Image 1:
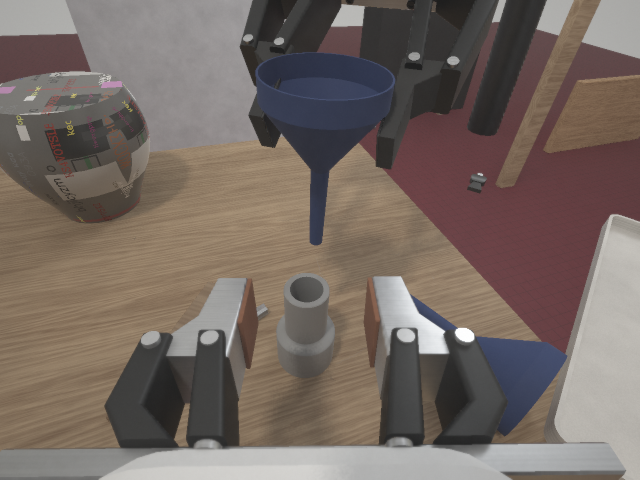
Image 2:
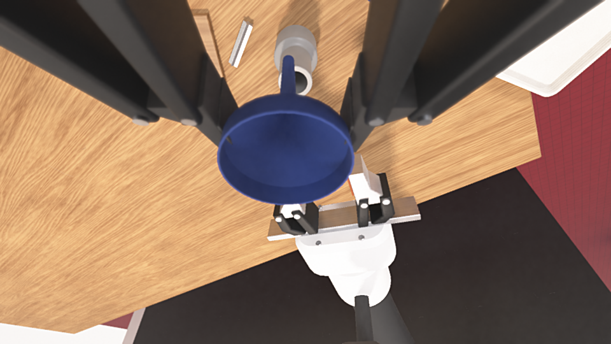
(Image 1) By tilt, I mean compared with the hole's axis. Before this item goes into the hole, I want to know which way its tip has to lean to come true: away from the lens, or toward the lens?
Toward the lens
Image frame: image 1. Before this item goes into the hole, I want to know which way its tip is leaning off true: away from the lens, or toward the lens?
Away from the lens
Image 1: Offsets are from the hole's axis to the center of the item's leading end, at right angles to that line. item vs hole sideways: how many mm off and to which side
3.9 mm, right
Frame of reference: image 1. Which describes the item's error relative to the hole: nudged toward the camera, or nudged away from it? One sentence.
It's nudged away from the camera.
